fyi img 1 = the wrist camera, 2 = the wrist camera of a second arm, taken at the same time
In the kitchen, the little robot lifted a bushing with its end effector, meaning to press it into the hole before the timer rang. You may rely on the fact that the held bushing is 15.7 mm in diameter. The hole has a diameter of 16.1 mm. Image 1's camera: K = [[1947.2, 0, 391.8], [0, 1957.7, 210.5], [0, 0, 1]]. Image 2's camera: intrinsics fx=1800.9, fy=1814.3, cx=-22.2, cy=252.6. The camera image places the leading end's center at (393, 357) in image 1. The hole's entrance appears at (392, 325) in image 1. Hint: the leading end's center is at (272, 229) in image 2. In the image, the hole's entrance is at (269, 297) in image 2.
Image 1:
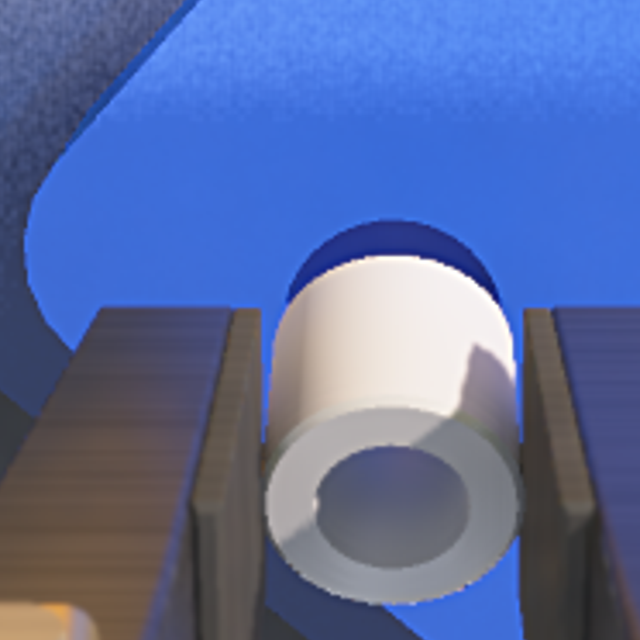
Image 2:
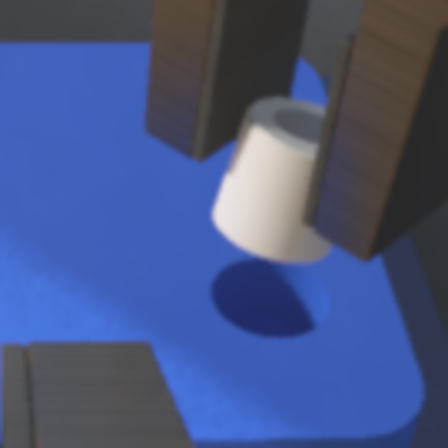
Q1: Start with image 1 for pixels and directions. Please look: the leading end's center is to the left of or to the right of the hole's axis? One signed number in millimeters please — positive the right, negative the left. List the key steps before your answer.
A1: Leading end at (393, 357), hole at (392, 325)
Gap along the axis ≈ 13.7 mm
Pushed straight in, it lands at (393, 288)
Its miss has a component of 0.1 px to the right
Scale that way ≈ 13.78 px/mm
Offset = 0.1 / 13.78 = 0.0 mm
=> 0.0

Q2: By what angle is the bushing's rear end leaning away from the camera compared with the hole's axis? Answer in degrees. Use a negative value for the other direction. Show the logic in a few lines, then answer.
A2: If it were straight, the bushing would be seen about 21° from end-on
It's seen about 35° from end-on
Its rear end leans 35 - 21 = 14° further from the camera, so its leading end points nearer to the camera
=> 14

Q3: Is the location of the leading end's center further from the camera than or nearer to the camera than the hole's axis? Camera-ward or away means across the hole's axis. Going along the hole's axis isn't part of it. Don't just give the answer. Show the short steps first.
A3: Image 1: leading end at (393, 357), hole at (392, 325)
Image 2: leading end at (272, 229), hole at (269, 297)
Let g be the gap along the axis, d the offset away from image 1's camera, and s the offset to the right in image 1
s ≈ 0.0 mm
In image 1 it looks 2.1 mm out along the axis: 0.35 g + 0.94 d = 2.1
In image 2 it looks 8.7 mm out along the axis: 0.75 g + 0.57 d + 0.33 s = 8.7
Solving: g = 13.8 mm, d = -2.9 mm
=> nearer

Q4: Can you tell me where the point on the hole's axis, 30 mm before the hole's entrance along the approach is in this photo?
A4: (393, 506)

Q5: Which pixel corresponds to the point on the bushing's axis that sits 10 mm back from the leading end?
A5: (392, 452)

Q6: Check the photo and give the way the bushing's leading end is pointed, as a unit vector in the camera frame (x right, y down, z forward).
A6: [0.01, -0.51, 0.86]

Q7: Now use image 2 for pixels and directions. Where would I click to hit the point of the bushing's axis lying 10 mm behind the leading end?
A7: (295, 162)

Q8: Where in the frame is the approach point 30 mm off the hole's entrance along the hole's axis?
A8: (305, 119)

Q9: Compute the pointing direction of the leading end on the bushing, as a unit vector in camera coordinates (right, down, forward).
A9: [-0.21, 0.83, 0.51]

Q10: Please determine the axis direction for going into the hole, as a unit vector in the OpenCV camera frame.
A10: [-0.04, 0.75, 0.66]

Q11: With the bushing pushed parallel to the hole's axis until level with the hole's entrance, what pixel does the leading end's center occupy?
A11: (256, 306)

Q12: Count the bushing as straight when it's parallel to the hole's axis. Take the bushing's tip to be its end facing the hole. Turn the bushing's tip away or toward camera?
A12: away

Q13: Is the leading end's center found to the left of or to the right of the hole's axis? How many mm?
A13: 1.4 mm left

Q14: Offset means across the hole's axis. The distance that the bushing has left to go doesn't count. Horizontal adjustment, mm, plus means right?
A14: 1.4 mm
